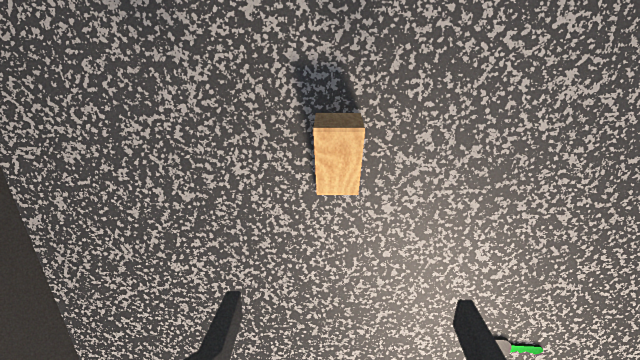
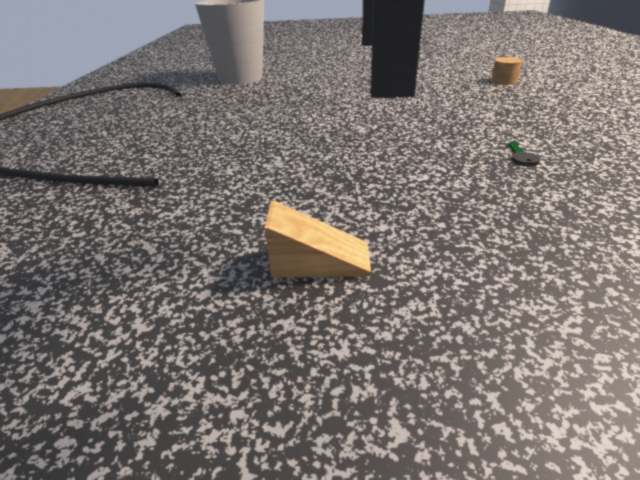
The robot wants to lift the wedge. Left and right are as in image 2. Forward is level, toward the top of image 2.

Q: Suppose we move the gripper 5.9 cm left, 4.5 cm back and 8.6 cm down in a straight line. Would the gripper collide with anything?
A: Yes
